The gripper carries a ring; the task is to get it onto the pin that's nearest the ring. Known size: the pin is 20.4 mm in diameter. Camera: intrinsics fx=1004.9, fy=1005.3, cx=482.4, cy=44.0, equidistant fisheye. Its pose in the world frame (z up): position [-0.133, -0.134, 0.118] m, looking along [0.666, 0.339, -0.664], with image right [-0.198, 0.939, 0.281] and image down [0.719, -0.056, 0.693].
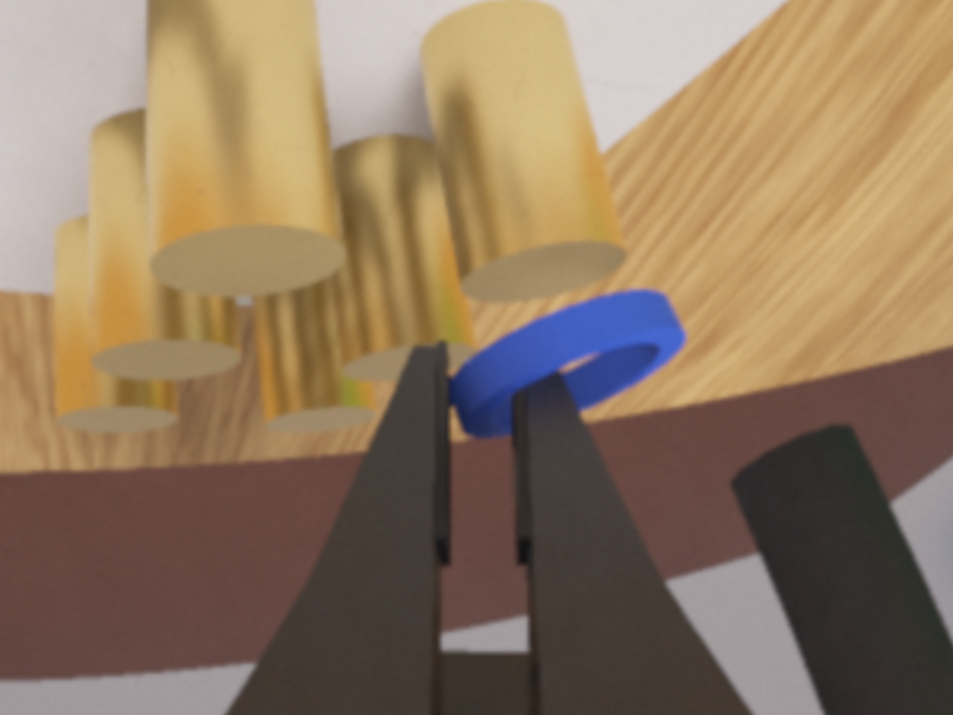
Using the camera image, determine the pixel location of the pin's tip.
[544, 274]

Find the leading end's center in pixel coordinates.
[558, 348]

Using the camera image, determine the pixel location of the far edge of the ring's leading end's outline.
[565, 377]

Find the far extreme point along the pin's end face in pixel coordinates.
[549, 297]

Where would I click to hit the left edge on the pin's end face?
[461, 291]

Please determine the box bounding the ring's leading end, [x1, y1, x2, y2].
[445, 287, 667, 400]

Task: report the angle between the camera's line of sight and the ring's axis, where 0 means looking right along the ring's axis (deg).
74

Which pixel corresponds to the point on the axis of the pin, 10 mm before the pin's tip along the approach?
[561, 353]

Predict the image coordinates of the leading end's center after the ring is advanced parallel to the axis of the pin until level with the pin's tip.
[542, 274]

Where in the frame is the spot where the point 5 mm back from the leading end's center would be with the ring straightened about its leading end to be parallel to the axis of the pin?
[567, 389]

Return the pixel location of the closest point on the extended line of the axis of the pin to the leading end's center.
[560, 348]

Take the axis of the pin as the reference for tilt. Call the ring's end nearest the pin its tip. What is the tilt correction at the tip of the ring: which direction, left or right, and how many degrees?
Right, 11°

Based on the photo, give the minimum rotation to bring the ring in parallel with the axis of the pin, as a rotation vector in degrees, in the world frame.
[9, 7, -2]

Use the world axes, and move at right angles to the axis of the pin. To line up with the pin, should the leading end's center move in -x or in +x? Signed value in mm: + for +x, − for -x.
0.0

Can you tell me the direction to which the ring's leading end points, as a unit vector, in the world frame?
[-0.10, -0.10, -0.99]

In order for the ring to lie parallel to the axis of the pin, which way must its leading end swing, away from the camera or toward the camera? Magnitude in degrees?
3° toward

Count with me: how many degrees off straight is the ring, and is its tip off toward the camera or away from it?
3 degrees, away from the camera.

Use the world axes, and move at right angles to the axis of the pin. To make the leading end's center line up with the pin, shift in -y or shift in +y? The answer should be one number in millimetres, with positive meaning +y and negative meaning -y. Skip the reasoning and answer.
0.2
